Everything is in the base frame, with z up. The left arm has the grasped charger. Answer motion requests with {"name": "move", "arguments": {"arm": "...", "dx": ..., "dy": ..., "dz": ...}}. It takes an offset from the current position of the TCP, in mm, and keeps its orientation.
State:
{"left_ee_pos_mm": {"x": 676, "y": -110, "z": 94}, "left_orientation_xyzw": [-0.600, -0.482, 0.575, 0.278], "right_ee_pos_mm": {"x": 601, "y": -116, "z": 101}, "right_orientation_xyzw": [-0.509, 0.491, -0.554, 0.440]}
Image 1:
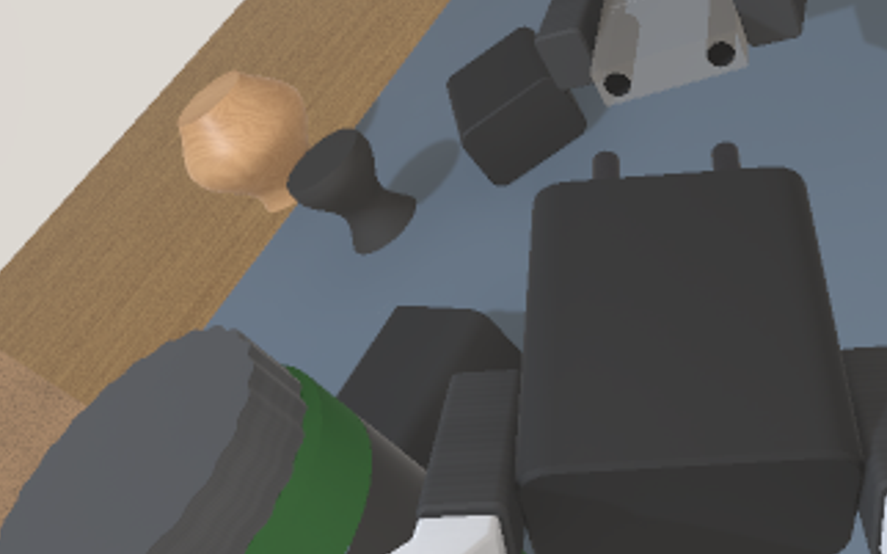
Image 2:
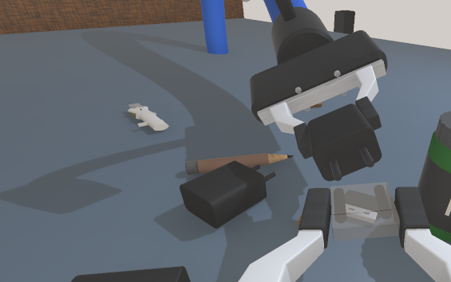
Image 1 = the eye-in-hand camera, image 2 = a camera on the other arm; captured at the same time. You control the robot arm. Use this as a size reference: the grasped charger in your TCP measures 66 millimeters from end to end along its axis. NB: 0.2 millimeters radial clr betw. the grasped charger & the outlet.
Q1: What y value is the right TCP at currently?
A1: -116 mm
